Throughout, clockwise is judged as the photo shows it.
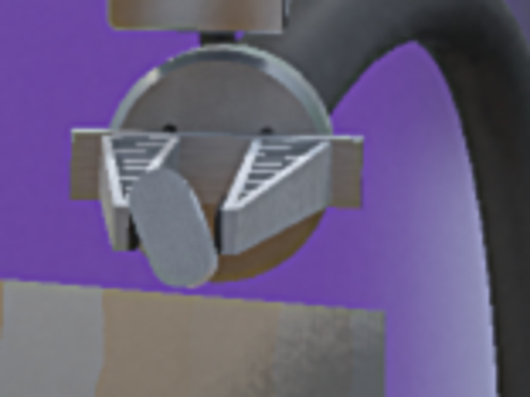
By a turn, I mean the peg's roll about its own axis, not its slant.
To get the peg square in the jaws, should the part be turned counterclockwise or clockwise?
clockwise
